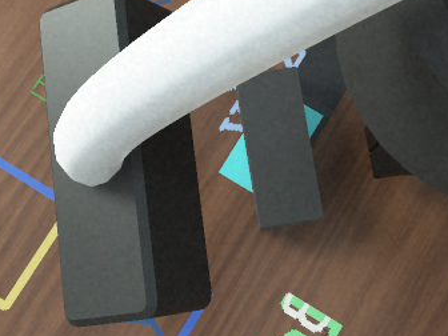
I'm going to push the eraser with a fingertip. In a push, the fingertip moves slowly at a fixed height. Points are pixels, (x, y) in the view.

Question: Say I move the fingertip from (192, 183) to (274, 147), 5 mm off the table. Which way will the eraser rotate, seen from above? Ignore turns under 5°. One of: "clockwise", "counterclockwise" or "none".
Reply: none
